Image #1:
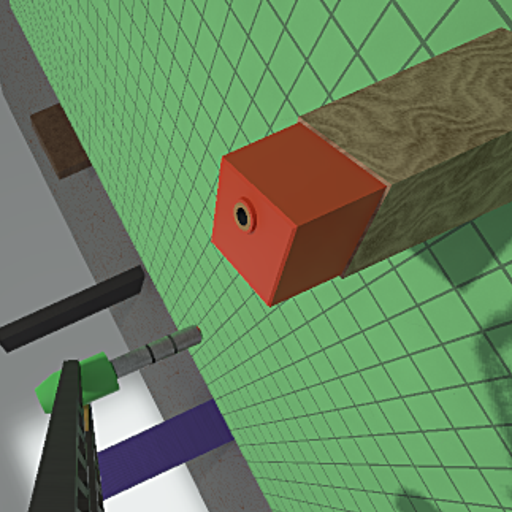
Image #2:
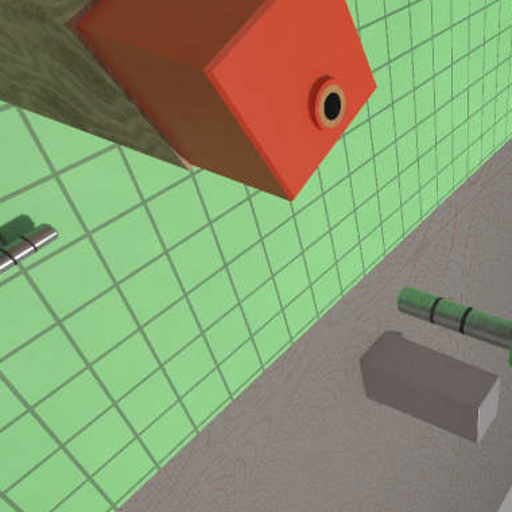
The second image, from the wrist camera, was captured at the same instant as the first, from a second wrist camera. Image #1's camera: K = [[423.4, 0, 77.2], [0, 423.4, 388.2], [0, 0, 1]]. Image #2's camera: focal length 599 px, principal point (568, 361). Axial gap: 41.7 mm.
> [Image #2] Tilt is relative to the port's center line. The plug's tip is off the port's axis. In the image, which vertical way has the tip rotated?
Down

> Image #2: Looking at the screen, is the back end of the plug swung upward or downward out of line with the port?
upward

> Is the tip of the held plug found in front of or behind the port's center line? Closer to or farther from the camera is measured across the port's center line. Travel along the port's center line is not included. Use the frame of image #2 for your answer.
in front

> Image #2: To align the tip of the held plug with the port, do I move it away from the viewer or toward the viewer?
away

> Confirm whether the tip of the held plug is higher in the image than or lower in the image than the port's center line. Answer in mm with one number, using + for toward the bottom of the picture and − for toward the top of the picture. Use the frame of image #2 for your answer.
38
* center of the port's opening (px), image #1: (242, 216)
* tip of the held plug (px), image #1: (199, 332)
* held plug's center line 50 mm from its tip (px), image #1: (52, 396)
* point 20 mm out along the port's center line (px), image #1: (193, 238)
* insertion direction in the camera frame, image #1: [0.91, -0.42, 0.03]
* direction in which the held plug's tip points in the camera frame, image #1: [0.92, -0.40, 0.01]
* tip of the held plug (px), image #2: (401, 298)
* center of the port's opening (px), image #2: (332, 106)
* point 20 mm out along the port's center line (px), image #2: (400, 129)
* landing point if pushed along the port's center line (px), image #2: (250, 239)
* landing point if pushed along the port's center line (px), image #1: (318, 278)

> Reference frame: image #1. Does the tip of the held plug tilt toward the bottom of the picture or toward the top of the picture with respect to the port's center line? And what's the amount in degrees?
down, 1.0°
